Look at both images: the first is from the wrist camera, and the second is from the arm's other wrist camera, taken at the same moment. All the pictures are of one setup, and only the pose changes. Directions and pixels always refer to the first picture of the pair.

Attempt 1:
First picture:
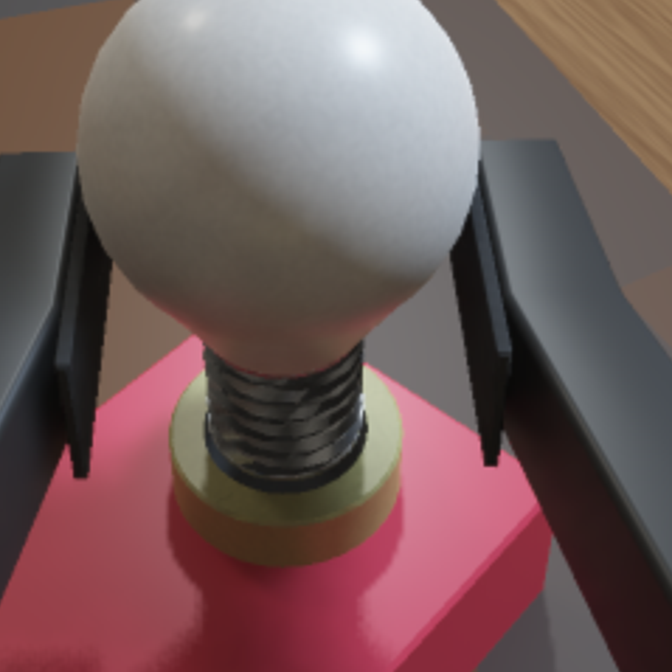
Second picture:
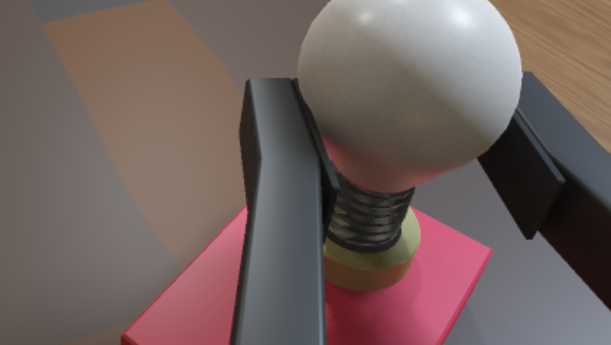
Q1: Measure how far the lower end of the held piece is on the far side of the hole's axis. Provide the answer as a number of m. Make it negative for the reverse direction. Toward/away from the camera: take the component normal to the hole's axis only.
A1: -0.0002

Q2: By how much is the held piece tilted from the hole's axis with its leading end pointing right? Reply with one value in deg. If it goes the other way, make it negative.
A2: 0

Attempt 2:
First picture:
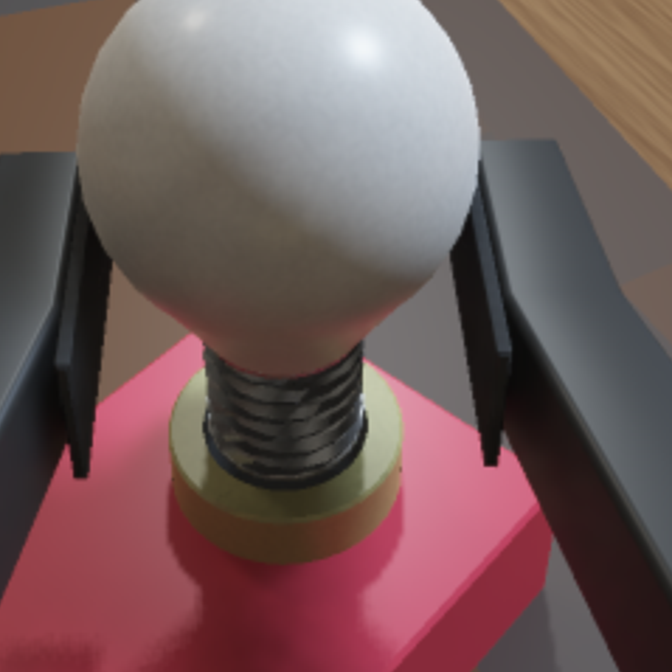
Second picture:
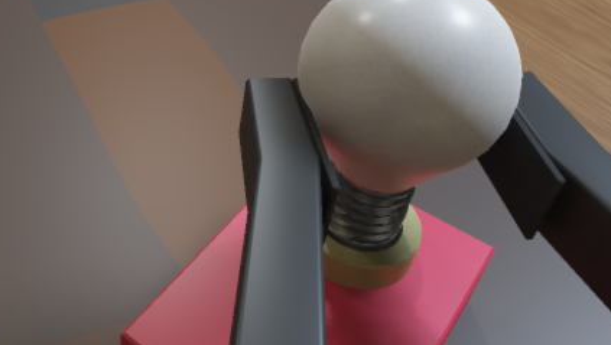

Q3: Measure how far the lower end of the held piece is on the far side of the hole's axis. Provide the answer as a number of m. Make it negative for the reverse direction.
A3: 0.0000

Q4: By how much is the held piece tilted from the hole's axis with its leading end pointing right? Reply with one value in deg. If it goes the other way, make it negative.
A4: 0
